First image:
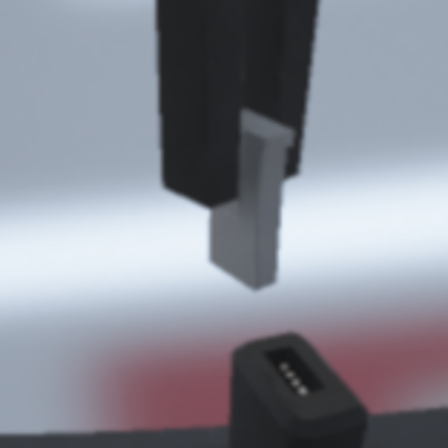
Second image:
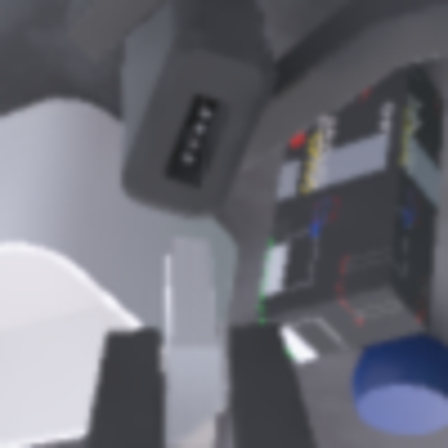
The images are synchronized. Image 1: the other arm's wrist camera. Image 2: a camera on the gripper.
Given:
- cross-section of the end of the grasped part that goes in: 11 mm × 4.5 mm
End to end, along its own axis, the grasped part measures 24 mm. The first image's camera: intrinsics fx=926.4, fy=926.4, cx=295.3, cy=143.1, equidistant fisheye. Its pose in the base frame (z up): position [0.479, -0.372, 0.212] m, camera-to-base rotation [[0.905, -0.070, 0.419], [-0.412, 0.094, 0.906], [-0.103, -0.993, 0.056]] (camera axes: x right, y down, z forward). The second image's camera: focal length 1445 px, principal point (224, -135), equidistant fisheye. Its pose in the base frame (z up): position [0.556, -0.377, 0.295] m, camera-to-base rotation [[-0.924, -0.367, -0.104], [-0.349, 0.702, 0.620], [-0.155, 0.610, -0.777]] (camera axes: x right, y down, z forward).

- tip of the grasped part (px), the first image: (241, 273)
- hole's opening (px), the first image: (293, 370)
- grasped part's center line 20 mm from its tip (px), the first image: (247, 145)
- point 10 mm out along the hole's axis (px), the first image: (298, 311)
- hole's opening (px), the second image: (197, 141)
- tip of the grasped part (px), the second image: (187, 279)
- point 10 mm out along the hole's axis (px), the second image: (200, 179)
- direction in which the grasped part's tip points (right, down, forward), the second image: [-0.04, -0.24, 0.97]
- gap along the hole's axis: 9.7 mm
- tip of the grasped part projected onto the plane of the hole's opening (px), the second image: (185, 239)
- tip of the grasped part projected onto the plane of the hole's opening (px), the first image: (239, 328)
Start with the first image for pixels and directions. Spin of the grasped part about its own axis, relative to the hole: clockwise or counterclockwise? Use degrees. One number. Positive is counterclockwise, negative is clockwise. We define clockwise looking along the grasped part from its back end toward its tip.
+16
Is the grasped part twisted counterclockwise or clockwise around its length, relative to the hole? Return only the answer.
counterclockwise
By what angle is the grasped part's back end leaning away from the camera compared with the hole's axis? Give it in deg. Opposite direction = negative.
+1
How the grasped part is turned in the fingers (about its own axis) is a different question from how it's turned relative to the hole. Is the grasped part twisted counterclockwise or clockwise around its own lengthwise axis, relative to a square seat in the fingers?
clockwise
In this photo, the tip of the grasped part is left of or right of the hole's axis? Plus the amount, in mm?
left, 8.3 mm
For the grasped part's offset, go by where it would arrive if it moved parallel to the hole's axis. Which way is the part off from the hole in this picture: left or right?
left
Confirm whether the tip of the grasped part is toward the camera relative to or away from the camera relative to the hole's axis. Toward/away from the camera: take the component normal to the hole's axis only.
away
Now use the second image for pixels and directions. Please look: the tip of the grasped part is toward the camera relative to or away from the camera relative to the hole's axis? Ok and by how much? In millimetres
away, 12.6 mm
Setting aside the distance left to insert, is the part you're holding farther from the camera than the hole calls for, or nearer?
Farther
